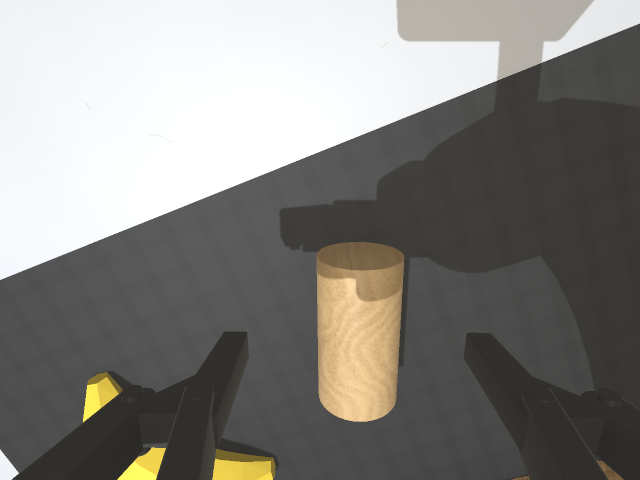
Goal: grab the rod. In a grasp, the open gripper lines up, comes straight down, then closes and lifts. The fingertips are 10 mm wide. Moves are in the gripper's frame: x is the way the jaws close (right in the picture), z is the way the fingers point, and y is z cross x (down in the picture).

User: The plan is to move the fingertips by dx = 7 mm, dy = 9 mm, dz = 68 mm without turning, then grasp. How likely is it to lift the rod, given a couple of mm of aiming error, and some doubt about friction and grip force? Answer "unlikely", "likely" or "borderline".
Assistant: likely
